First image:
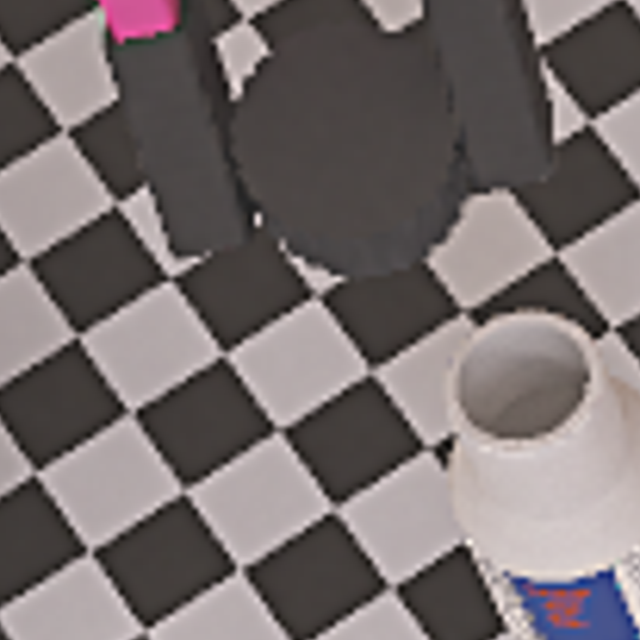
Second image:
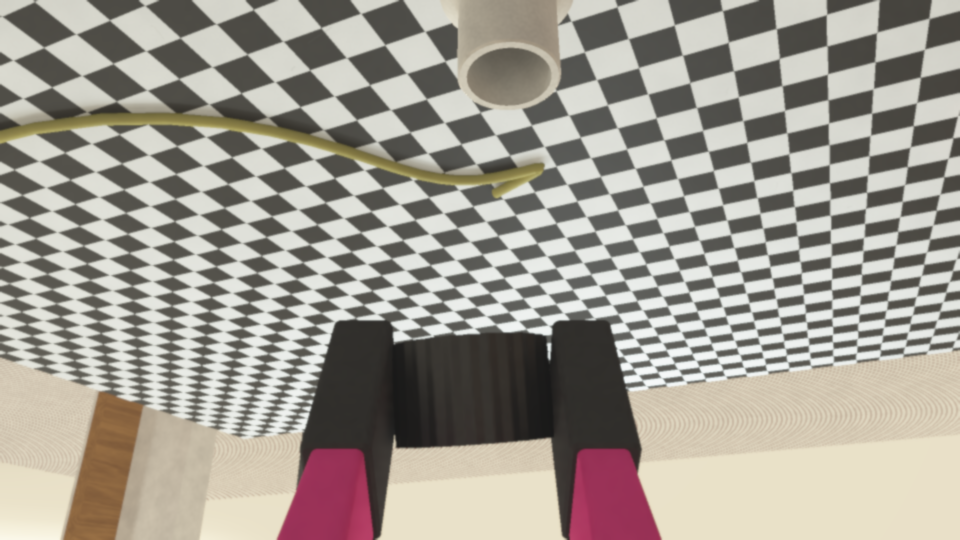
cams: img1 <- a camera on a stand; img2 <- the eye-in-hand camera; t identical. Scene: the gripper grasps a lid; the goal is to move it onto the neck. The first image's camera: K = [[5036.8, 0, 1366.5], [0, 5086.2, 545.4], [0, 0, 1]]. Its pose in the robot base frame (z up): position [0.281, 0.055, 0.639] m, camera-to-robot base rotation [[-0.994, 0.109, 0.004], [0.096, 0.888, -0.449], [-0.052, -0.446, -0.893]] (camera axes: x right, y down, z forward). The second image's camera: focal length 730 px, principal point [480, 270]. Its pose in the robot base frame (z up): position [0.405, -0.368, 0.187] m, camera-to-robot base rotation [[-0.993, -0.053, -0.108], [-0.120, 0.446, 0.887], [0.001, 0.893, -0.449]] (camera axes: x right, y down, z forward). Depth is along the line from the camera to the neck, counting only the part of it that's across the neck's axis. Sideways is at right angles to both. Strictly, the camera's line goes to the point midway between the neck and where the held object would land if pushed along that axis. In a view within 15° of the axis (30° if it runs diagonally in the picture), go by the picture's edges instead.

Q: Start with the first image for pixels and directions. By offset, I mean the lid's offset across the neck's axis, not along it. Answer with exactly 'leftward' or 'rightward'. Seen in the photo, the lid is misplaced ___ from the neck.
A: leftward

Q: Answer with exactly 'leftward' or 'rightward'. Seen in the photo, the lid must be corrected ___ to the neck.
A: rightward

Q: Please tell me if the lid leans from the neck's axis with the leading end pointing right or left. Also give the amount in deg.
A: 0 degrees

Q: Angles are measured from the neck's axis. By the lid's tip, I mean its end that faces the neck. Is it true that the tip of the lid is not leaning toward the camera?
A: Yes

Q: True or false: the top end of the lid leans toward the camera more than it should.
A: True
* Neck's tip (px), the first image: [522, 381]
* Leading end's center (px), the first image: [362, 171]
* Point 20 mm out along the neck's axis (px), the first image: [489, 302]
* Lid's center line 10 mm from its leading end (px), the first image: [351, 145]
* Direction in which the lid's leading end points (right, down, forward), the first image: [-0.07, 0.21, 0.97]
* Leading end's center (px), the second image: [469, 342]
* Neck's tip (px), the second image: [509, 78]
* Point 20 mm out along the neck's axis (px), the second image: [511, 161]
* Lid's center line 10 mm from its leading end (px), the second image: [473, 403]
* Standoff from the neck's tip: 55.3 mm
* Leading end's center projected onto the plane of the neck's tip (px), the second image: [470, 80]
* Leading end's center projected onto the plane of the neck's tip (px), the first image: [464, 399]
